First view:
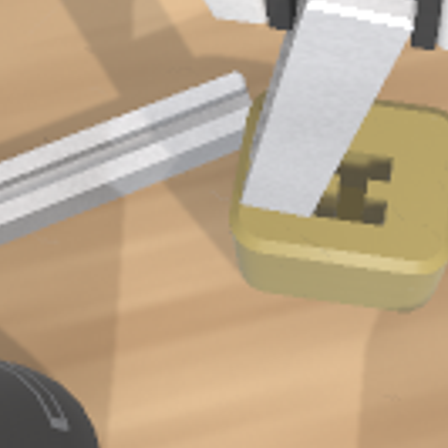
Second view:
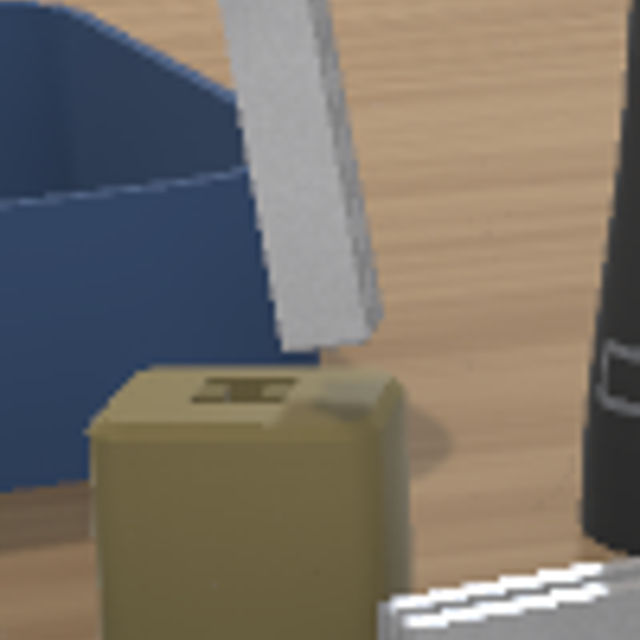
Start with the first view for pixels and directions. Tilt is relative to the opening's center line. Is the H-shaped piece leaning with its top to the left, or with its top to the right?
Top to the right
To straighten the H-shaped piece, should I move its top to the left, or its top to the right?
Top to the left
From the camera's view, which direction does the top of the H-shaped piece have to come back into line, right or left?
Left
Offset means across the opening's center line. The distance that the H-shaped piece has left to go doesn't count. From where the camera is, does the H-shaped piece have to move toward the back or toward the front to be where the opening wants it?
back
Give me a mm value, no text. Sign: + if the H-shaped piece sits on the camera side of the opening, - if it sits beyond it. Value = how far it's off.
0.7
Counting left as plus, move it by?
-9.2 mm
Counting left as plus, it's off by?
9.2 mm
